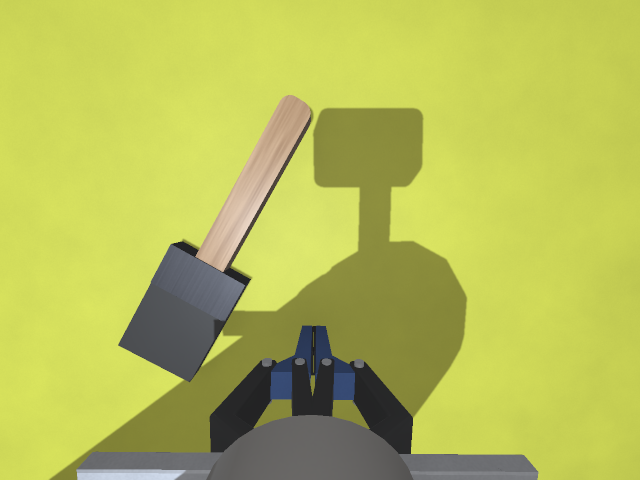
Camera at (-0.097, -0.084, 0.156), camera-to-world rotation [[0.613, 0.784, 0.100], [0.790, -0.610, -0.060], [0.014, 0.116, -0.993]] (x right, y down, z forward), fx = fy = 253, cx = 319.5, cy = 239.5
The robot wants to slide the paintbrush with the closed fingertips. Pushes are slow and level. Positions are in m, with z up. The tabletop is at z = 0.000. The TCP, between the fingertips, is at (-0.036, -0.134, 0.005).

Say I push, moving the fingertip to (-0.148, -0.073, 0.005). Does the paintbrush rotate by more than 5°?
Yes.
